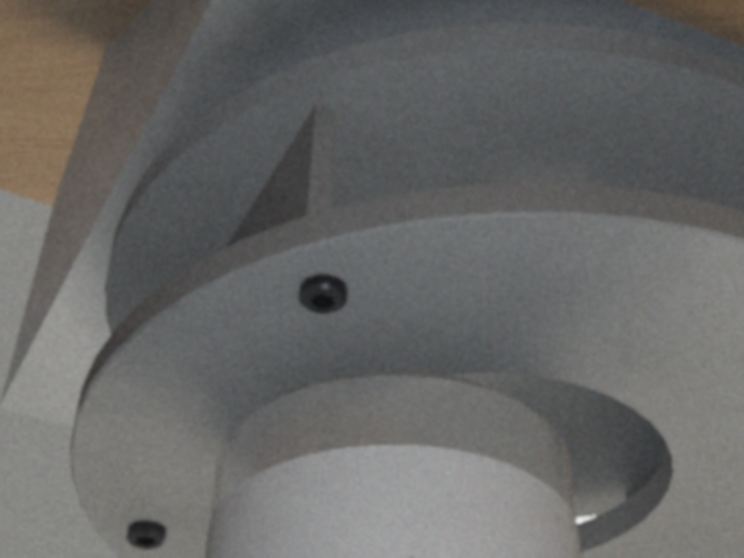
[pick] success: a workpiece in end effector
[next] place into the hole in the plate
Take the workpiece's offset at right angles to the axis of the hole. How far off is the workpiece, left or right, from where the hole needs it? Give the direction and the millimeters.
11.6 mm left

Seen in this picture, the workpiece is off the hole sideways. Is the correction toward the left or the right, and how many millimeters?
Toward the right, 11.6 mm

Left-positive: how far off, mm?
11.6 mm

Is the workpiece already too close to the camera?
Yes

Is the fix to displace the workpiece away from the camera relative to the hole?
Yes
